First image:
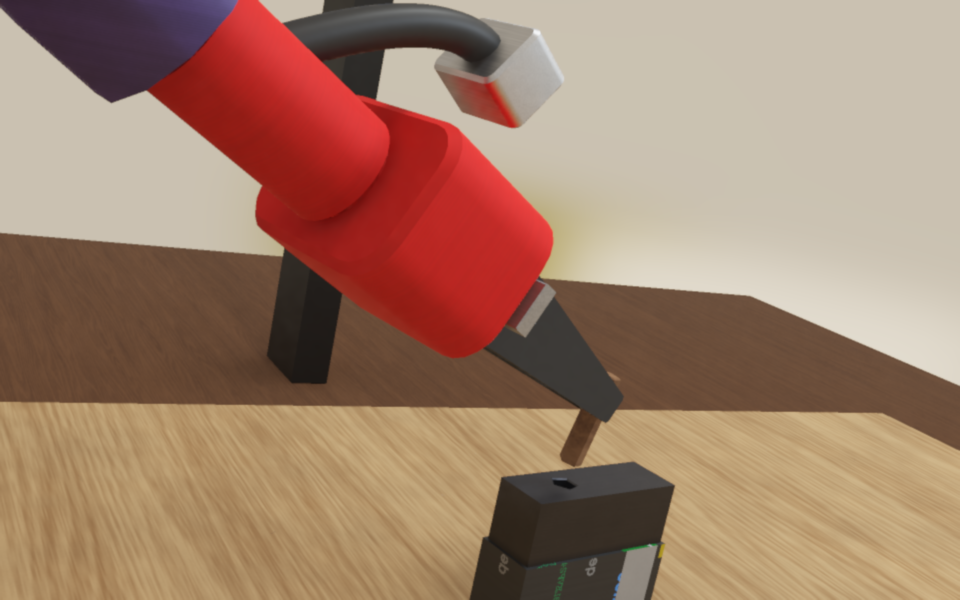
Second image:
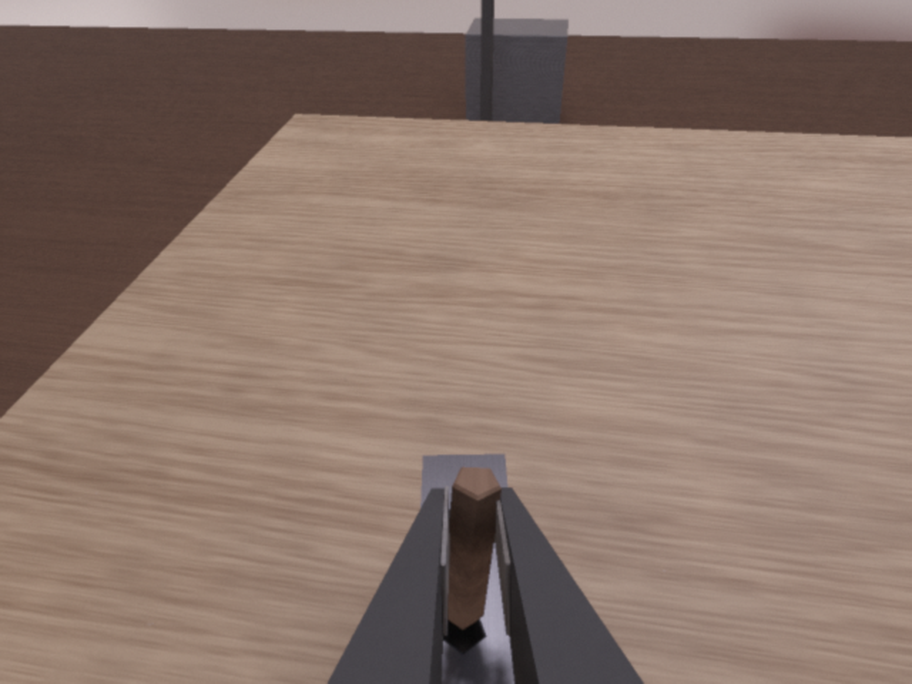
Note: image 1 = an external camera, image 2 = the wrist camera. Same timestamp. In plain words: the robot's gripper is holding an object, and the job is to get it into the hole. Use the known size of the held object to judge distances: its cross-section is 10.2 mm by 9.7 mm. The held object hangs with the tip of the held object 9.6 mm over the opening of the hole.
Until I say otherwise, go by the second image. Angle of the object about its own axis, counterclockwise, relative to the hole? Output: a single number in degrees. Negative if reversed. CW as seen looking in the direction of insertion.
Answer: 0
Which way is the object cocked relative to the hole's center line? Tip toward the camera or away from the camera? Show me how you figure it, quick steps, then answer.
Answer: If it were straight, the object would be seen about 26° from end-on
It's seen about 37° from end-on
Its upper end leans 37 - 26 = 11° away from the camera, so its tip points toward the camera
Answer: Toward
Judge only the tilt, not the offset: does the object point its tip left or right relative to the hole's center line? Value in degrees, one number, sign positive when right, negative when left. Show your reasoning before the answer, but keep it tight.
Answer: Tip at (462, 610)
30 mm back along its center line: (472, 520)
If it were straight, that would be at (460, 542)
The difference has a component of 12.7 px right
At about 4.72 px/mm, that's 12.7 / 4.72 = 2.7 mm
Its upper end leans asin(2.7 / 30) = 5° that way, so its tip points left
Answer: -5
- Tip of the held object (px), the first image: (569, 462)
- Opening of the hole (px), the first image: (564, 483)
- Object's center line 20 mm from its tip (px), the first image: (588, 420)
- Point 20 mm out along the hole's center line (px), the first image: (574, 439)
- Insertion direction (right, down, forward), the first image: [-0.20, 0.95, 0.22]
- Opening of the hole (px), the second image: (462, 628)
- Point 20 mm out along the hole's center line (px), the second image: (461, 589)
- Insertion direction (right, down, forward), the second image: [0.02, 0.76, 0.65]
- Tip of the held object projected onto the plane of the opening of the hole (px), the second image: (462, 628)
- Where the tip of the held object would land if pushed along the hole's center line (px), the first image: (564, 483)
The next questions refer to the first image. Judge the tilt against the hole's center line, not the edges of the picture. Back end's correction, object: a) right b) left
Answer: b
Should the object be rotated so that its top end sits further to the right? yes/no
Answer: no
